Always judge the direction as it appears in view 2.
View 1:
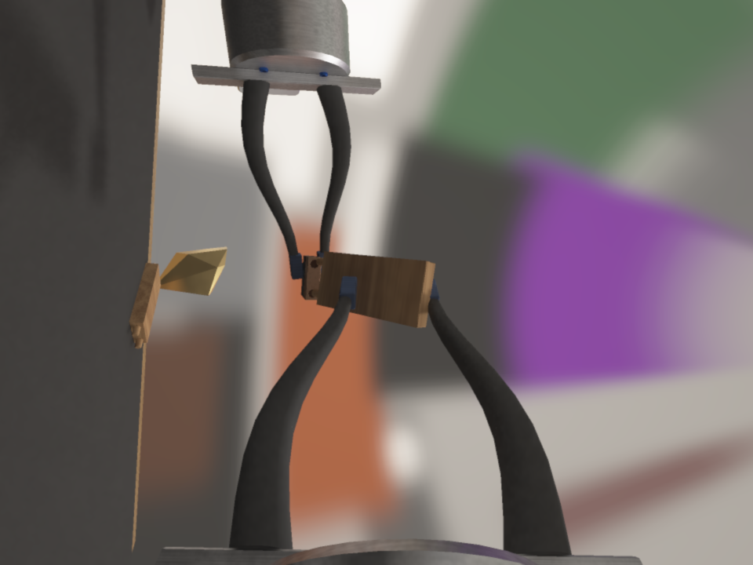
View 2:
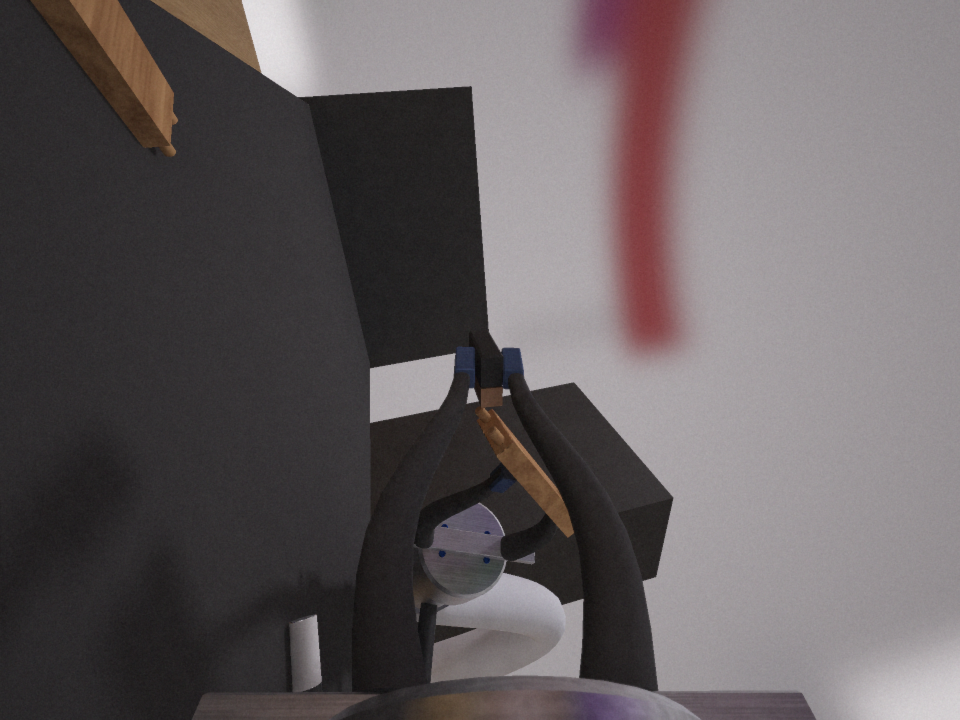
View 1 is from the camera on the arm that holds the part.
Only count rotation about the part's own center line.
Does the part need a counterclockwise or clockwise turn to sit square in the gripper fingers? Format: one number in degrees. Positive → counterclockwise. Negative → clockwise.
-12

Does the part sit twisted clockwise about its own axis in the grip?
No
